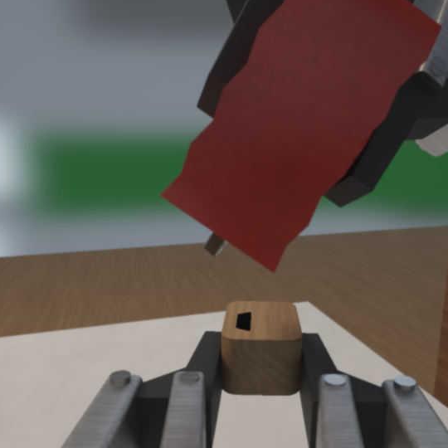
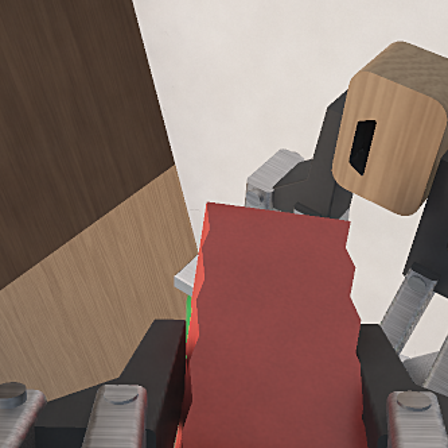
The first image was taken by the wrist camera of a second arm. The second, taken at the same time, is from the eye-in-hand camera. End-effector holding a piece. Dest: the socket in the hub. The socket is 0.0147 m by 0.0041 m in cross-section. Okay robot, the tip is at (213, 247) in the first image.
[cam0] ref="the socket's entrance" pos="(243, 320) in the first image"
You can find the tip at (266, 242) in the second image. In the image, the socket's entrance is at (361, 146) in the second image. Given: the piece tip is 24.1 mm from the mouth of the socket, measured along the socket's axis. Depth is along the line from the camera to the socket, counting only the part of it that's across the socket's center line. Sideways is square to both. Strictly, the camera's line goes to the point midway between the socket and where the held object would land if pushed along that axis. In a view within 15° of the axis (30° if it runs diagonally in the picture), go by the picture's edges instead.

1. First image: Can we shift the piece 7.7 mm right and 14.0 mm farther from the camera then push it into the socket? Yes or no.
No. Swing the piece's back end 33 deg left and 4 deg farther from the camera, pivoting on its tip. Twist it 5 deg counterclockwise, as seen from its back end. Then make that move, and slide it straight in.
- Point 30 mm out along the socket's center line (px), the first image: (244, 214)
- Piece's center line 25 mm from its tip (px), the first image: (274, 156)
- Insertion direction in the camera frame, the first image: [-0.01, 0.96, 0.27]
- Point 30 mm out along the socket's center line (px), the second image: (285, 221)
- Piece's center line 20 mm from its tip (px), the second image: (264, 319)
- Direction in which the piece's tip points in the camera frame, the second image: [0.02, -0.71, 0.70]
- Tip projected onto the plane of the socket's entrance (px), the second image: (323, 184)
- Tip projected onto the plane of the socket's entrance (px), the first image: (215, 341)

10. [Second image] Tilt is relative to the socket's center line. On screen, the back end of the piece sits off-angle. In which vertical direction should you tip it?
Up

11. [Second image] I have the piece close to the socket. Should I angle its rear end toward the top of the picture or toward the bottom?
Top

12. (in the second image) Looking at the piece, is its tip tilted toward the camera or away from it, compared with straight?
away
